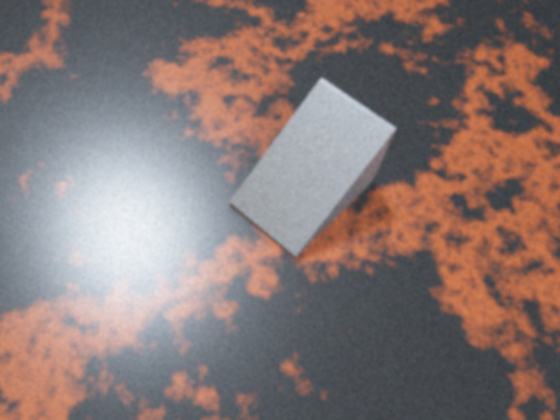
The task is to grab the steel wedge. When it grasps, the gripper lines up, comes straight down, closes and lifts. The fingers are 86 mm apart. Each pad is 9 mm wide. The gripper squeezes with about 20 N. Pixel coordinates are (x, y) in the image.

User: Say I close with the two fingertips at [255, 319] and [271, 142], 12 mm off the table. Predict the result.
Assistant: A finger hits the steel wedge on the way in.
